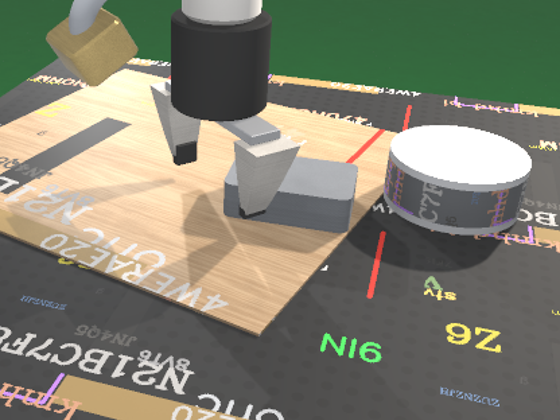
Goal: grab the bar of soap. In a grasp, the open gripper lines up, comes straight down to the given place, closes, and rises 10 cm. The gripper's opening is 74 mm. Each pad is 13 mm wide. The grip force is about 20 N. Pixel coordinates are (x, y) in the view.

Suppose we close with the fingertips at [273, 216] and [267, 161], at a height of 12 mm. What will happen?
It's held firmly, and lifts cleanly.
